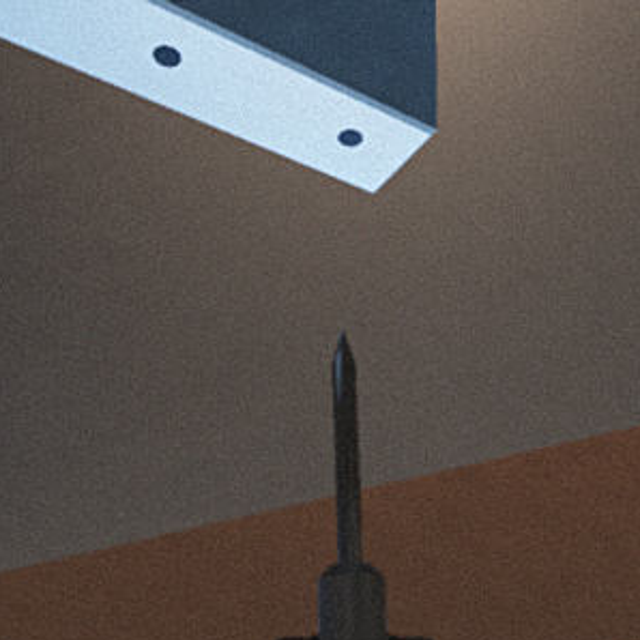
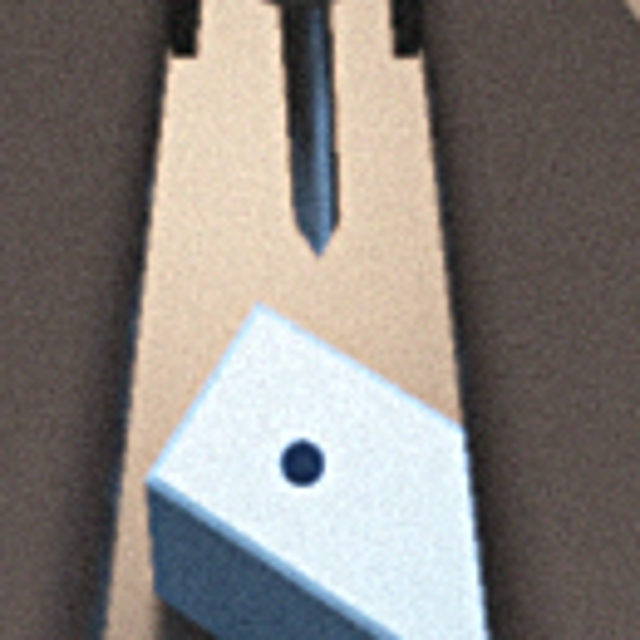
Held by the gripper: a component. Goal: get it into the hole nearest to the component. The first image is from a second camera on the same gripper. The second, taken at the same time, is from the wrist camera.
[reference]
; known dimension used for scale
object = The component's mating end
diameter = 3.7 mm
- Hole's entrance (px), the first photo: [350, 138]
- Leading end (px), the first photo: [342, 331]
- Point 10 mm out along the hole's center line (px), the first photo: [348, 190]
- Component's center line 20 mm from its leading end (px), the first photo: [347, 456]
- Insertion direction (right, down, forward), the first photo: [0.02, -0.95, 0.31]
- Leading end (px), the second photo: [318, 254]
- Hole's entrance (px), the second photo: [302, 463]
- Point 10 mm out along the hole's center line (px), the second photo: [305, 421]
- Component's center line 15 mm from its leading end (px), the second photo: [312, 146]
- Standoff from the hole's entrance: 32.4 mm
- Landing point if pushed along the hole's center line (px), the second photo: [307, 407]
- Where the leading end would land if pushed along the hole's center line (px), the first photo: [347, 158]

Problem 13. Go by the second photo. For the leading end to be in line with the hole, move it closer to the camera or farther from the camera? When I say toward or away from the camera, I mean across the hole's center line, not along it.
Closer

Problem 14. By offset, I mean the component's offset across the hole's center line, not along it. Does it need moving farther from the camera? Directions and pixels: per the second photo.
No.

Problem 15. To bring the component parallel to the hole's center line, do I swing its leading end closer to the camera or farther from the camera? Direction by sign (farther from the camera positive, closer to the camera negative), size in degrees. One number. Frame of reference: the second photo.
6

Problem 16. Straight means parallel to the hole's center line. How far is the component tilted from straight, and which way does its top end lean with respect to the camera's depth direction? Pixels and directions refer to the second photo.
6 degrees, top end away from the camera

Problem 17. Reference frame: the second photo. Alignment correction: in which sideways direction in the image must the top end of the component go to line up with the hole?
Right

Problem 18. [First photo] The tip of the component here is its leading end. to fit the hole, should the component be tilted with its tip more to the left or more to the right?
right

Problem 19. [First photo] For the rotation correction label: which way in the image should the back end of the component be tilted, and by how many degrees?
Left, 4°
